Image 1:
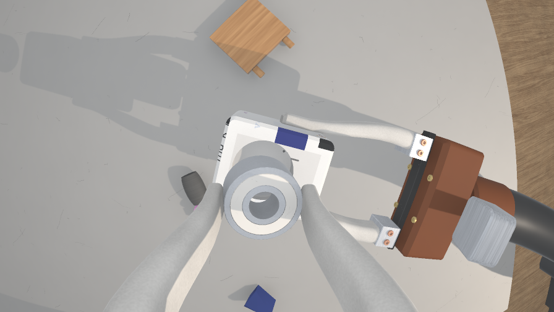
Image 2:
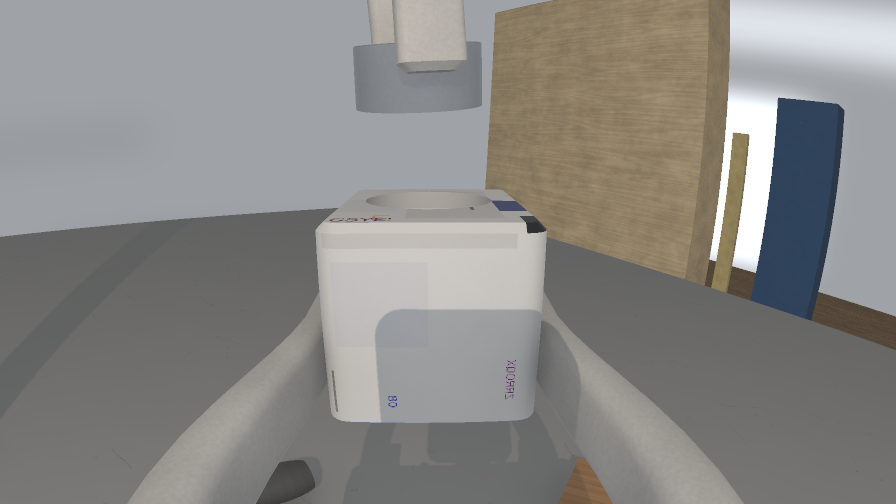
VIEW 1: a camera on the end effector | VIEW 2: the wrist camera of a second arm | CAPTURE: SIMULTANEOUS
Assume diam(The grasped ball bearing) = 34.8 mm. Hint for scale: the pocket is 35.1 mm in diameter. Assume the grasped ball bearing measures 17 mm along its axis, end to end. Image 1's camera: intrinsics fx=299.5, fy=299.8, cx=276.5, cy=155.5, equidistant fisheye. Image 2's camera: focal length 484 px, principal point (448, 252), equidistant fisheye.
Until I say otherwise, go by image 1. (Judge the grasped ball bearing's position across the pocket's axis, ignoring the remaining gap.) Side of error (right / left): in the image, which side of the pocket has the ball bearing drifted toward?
Left
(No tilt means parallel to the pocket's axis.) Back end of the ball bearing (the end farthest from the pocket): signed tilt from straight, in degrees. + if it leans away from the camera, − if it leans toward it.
4°
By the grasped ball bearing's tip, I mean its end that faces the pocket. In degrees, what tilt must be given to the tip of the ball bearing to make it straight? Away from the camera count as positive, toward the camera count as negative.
+4°
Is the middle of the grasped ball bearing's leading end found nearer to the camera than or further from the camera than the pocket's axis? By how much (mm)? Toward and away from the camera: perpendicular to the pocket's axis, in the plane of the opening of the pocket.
2.3 mm further
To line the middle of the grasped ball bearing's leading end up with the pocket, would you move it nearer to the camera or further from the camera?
nearer
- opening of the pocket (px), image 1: (262, 170)
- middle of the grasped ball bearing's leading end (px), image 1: (258, 190)
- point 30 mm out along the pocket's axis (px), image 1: (262, 188)
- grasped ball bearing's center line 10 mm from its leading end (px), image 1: (261, 198)
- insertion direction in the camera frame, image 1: [-0.04, -0.22, 0.97]
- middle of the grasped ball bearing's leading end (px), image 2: (419, 105)
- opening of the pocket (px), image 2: (428, 199)
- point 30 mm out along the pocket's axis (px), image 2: (428, 91)
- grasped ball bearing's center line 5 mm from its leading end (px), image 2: (418, 87)
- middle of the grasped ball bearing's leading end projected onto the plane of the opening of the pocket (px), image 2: (419, 198)
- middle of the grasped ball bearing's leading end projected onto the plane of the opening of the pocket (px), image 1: (259, 174)
